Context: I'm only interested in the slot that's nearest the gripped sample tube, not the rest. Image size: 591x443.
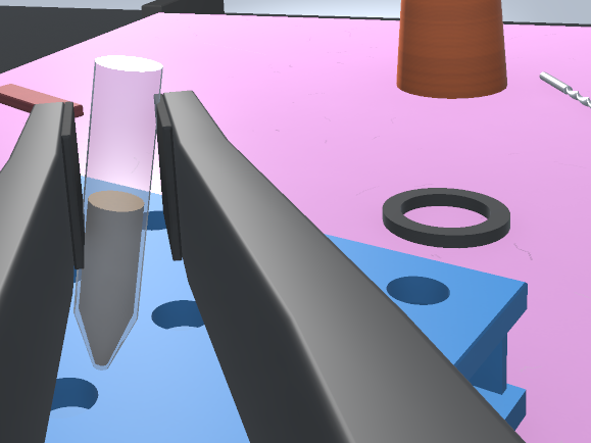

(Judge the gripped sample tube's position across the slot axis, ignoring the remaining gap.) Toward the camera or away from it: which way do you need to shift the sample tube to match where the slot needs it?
Away
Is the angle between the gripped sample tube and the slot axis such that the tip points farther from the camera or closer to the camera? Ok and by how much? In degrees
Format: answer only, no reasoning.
0°
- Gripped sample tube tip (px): (100, 365)
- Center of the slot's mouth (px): (63, 397)
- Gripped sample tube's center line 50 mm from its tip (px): (124, 109)
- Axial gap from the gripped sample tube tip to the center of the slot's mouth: 0.0060 m
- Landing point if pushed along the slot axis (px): (103, 394)
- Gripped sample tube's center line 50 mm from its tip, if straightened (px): (75, 110)
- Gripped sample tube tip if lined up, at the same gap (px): (60, 368)
